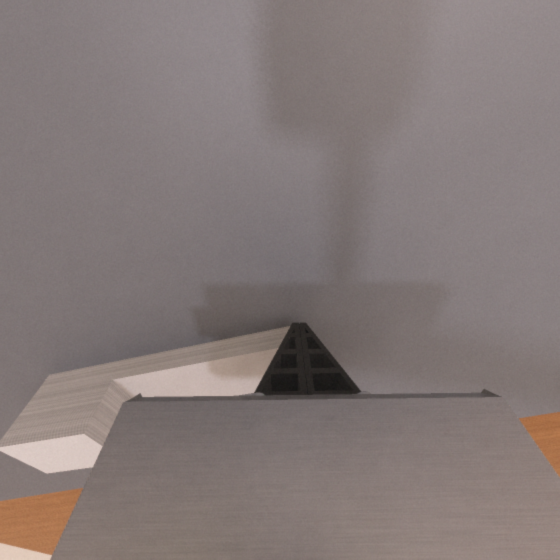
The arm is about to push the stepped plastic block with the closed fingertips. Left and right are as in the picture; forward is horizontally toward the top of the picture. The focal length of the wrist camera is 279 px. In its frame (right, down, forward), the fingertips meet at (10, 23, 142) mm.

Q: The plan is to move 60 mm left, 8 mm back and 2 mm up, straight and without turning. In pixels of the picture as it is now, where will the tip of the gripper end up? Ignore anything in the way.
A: (183, 340)

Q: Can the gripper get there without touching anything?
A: Yes
